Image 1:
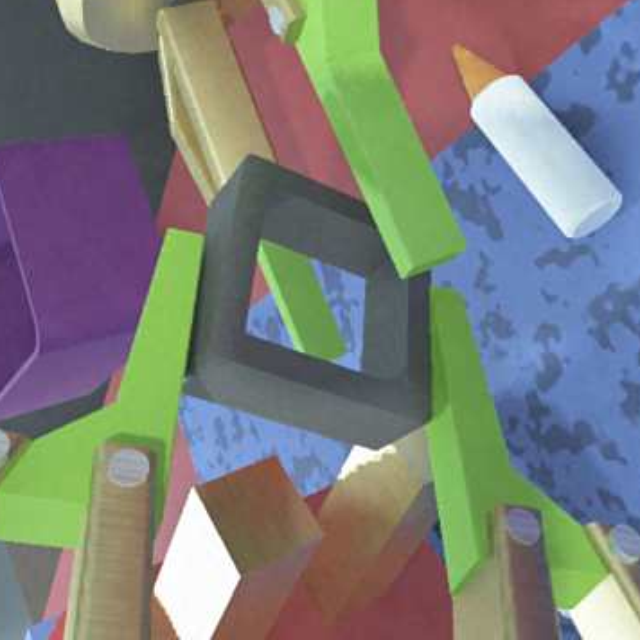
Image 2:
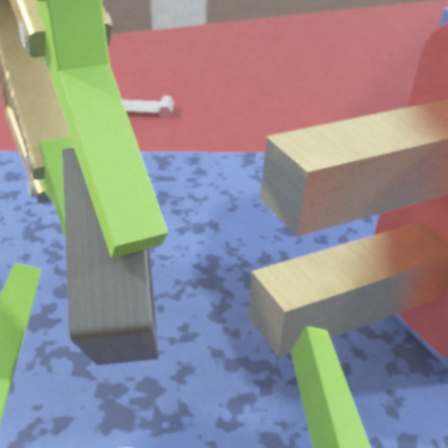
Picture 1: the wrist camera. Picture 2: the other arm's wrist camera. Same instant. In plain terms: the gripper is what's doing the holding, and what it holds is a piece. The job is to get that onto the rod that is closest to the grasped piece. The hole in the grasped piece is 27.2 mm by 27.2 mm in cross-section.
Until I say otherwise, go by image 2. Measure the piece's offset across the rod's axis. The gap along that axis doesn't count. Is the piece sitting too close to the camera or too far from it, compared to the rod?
Too close

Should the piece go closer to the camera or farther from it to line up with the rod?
Farther

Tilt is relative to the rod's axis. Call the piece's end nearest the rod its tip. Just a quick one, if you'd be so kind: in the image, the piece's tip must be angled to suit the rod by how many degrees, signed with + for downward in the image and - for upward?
-9°

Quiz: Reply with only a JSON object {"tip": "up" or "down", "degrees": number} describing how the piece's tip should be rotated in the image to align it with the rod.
{"tip": "up", "degrees": 9}

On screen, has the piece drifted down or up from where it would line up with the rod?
Down

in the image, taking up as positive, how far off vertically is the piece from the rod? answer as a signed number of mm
-8.8 mm

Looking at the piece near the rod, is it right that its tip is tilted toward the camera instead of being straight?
Yes

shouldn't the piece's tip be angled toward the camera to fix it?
no
